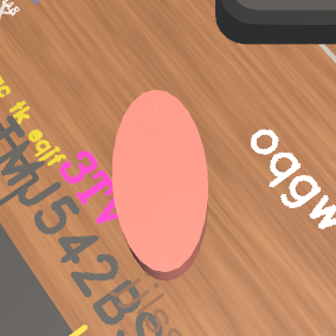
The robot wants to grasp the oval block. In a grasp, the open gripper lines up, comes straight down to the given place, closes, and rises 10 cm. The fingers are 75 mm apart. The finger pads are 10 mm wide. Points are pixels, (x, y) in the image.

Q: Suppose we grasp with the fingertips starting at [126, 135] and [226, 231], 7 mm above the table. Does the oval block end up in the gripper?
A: No.
